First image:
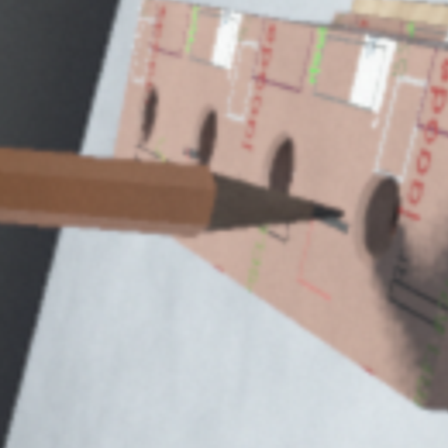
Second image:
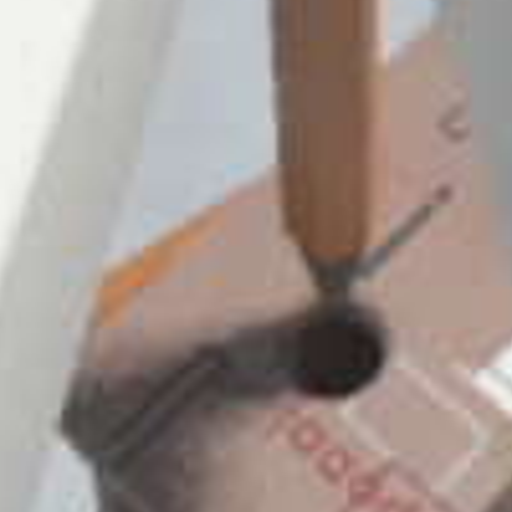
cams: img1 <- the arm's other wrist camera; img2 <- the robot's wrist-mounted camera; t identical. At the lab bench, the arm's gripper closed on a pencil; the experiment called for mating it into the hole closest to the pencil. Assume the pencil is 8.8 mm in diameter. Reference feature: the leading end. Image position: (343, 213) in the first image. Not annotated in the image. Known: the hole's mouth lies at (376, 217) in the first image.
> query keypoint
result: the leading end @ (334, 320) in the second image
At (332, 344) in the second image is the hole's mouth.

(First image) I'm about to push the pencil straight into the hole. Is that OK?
Yes. It's lined up and straight, so push it straight in.
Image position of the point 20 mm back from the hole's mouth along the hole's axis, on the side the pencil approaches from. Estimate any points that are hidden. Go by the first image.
(205, 203)
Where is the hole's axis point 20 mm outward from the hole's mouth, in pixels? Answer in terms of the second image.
(328, 222)
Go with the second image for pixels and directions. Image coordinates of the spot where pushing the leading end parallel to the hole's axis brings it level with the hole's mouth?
(335, 341)
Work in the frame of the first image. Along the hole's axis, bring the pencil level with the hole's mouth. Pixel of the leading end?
(374, 216)
